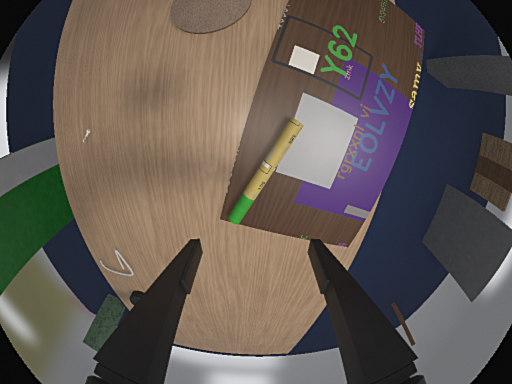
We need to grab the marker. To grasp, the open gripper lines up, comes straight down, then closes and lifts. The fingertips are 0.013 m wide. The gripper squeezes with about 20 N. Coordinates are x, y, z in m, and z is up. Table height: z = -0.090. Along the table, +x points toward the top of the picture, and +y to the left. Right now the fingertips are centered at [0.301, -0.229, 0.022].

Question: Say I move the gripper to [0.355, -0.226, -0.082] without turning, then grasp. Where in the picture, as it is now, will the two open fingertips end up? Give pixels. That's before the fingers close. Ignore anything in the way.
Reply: [219, 138] and [285, 138]

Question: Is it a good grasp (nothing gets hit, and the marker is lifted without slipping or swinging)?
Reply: No.
